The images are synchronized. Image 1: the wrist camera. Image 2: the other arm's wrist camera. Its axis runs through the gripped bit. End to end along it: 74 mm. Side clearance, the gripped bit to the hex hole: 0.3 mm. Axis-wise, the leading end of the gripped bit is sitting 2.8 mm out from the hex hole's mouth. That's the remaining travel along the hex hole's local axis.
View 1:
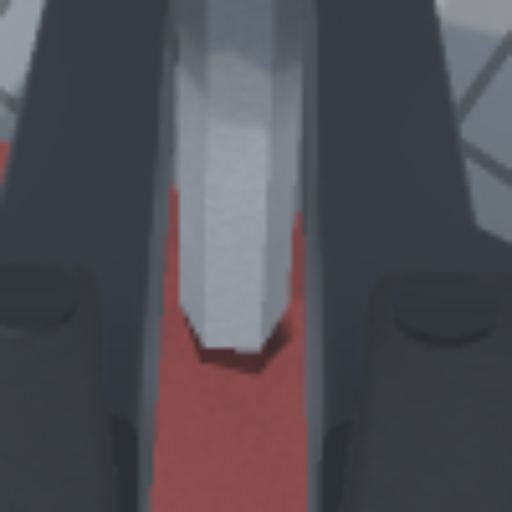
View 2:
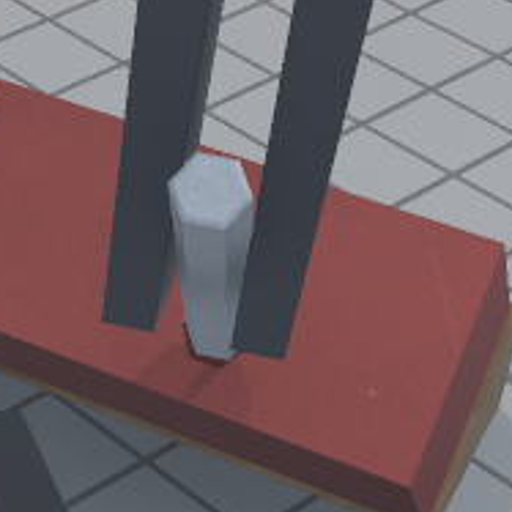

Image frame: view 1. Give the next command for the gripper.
Swing the gripped bit's tail end 7 degrees right, pivoting on its tip. Roll it 10 degrees clockwise, as seen from its tail end. Move the gripped bit 0.6 mm right. Then push it straight in.
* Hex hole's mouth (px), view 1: (238, 319)
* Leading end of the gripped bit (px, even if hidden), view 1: (233, 305)
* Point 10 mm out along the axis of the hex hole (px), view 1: (258, 266)
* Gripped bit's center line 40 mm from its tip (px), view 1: (240, 41)
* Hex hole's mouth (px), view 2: (214, 335)
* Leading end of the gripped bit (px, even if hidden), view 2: (217, 331)
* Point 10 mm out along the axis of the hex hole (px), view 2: (203, 316)
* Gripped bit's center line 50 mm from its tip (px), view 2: (213, 244)
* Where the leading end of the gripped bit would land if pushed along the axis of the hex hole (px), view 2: (220, 336)
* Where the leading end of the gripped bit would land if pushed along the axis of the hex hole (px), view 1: (228, 320)
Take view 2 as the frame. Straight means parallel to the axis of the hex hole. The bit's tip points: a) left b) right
a
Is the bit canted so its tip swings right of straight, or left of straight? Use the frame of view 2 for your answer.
Left
